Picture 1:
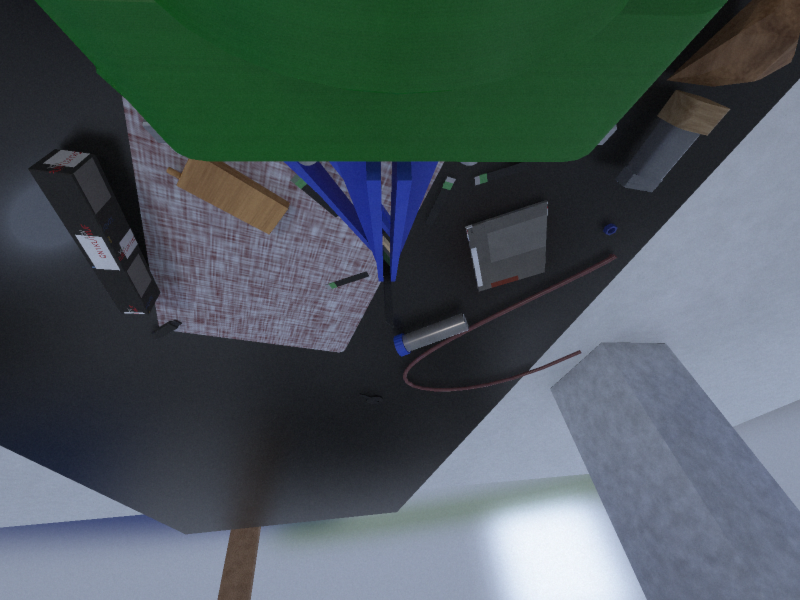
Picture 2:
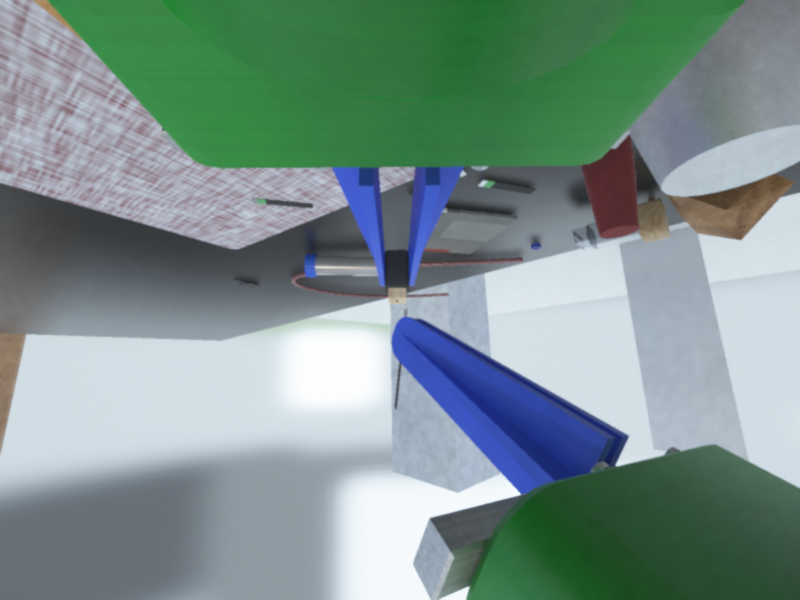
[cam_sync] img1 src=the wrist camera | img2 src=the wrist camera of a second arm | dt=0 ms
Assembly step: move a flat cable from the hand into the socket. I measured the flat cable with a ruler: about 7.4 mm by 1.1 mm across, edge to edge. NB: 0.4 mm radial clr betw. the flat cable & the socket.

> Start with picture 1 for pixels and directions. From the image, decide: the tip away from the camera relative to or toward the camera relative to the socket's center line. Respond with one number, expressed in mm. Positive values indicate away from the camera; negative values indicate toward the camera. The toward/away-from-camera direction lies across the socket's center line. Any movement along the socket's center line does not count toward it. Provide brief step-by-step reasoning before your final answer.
Picture 1: tip at (386, 249), socket at (385, 253)
Picture 2: tip at (405, 309), socket at (397, 301)
Let g be the gap along the axis, d the offset away from picture 1's camera, and s the offset to the right in picture 1
s ≈ 0.7 mm
In picture 1 it looks -2.3 mm out along the axis: 0.65 g + 0.76 d = -2.3
In picture 2 it looks 3.8 mm out along the axis: 0.98 g + 0.17 d + 0.09 s = 3.8
Solving: g = 5.1 mm, d = -7.4 mm
=> -7.4
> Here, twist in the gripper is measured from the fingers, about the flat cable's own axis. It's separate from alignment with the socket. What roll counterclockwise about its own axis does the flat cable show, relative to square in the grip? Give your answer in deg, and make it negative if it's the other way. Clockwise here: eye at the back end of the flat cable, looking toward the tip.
+29
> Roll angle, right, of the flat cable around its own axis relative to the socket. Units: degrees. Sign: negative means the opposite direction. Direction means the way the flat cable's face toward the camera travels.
+4
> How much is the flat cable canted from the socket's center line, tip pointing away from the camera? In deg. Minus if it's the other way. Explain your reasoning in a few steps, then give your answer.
If it were straight, the flat cable would be seen about 40° from end-on
It's seen about 48° from end-on
Its back end leans 48 - 40 = 8° away from the camera, so its tip points toward the camera
=> -8
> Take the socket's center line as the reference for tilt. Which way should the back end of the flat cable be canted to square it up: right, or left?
It should be canted right.
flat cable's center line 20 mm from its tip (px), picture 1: (387, 279)
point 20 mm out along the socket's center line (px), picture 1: (388, 278)
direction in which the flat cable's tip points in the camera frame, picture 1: [-0.06, -0.84, 0.54]
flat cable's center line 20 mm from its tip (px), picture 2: (401, 351)
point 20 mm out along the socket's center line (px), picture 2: (397, 341)
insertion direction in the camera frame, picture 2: [-0.02, -0.98, 0.19]
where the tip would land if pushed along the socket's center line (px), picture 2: (405, 298)
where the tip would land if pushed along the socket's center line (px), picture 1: (385, 243)
